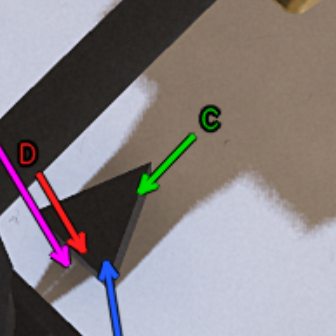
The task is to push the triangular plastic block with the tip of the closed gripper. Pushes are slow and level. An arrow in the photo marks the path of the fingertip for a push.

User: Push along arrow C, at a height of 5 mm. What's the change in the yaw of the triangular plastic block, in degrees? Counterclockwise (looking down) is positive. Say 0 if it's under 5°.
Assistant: 0
